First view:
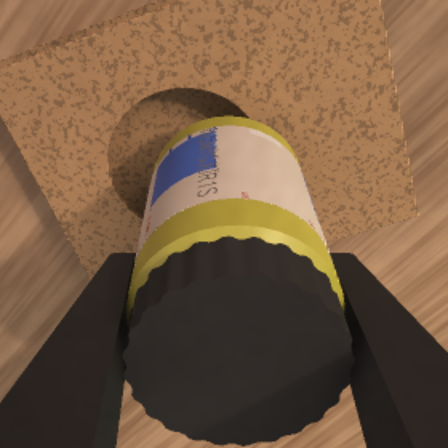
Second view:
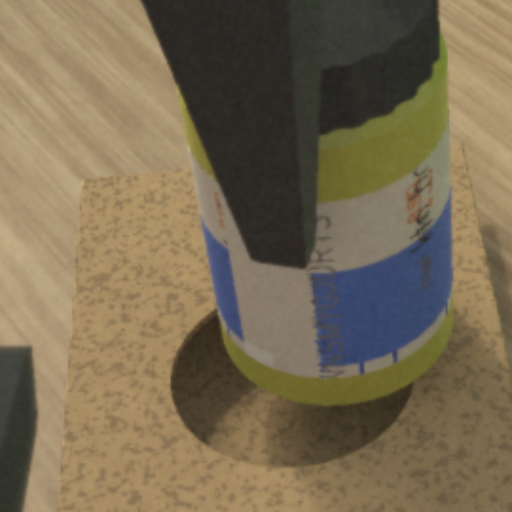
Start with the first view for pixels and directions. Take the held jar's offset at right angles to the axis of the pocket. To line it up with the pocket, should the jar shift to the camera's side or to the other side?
the camera's side

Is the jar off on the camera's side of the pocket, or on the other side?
the other side

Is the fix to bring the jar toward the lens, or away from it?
Toward the lens, 6.2 mm.

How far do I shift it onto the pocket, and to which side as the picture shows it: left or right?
11.9 mm to the left

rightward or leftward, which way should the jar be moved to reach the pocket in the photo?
leftward

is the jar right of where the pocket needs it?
yes
